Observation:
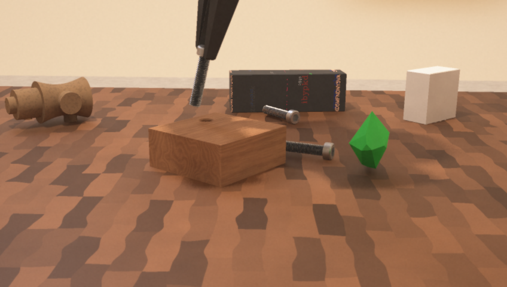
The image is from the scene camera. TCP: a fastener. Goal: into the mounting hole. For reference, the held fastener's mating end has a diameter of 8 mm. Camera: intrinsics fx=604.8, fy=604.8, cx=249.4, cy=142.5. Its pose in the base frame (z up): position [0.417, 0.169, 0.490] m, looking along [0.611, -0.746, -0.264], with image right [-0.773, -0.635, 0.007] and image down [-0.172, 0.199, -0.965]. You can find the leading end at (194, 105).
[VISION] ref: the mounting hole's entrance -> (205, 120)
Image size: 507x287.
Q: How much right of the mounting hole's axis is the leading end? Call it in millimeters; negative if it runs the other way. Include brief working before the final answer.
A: Leading end at (194, 105), mounting hole at (205, 120)
Gap along the axis ≈ 11.1 mm
Pushed straight in, it lands at (195, 120)
Its miss has a component of 11.0 px left
Scale that way ≈ 1.43 px/mm
Offset = 11.0 / 1.43 = 7.7 mm
Answer: -7.7
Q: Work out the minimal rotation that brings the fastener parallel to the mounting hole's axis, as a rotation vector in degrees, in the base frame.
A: [-3, 14, 0]
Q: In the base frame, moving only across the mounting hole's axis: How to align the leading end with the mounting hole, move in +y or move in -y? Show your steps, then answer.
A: Move right ≈ 7.7 mm, along [-0.72, -0.70, 0.00]
Move away from the camera ≈ 1.6 mm, along [0.70, -0.72, 0.00]
y: 7.7 × -0.7 + 1.6 × -0.72 = -6.5 mm
Answer: -y
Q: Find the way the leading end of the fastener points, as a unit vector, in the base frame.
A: [0.24, 0.06, -0.97]
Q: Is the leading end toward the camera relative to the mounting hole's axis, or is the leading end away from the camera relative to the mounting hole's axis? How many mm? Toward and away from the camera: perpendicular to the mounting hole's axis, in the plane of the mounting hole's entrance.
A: Hard to tell from this view: probably between 8.0 mm toward and 5.0 mm away. I'd look again from closer, or from another side.
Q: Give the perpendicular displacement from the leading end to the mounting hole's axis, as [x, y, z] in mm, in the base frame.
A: [-4.4, -6.5, 0.0]
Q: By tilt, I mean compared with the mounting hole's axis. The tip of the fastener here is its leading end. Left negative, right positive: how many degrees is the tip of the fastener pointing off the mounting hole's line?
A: -12°
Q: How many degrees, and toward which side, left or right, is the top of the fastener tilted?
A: 12 degrees, right
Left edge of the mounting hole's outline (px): (199, 120)
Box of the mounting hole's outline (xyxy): [199, 118, 212, 121]
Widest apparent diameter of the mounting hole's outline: 13 px
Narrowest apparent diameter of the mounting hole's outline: 3 px
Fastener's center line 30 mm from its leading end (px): (203, 64)
